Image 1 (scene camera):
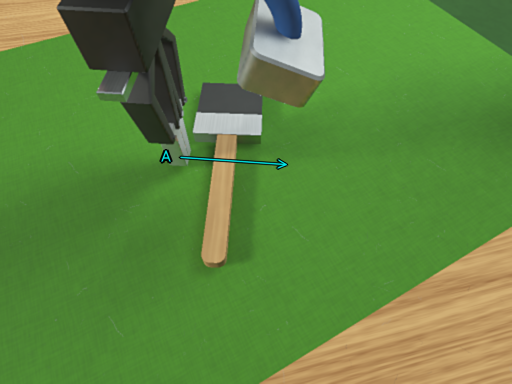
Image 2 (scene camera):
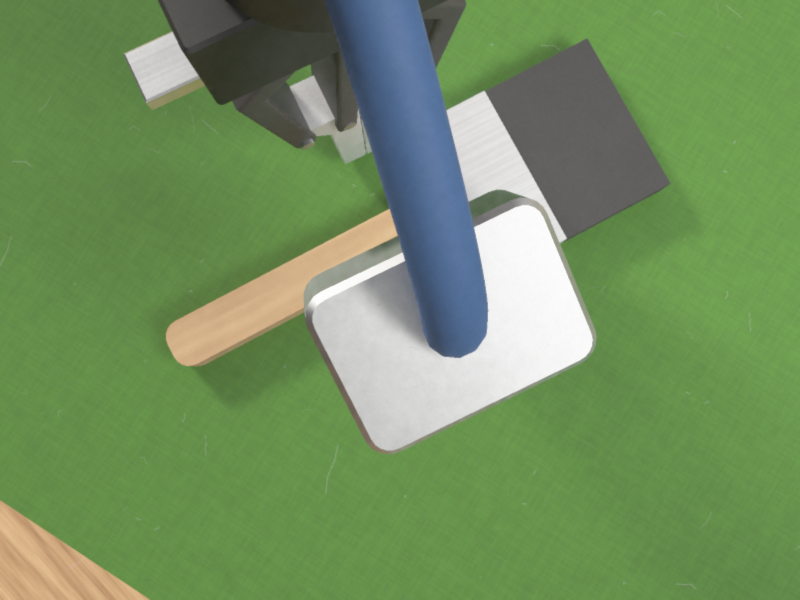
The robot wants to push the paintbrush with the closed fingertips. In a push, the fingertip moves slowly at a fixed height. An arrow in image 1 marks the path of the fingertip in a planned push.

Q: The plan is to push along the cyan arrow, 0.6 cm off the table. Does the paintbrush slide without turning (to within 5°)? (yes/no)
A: no
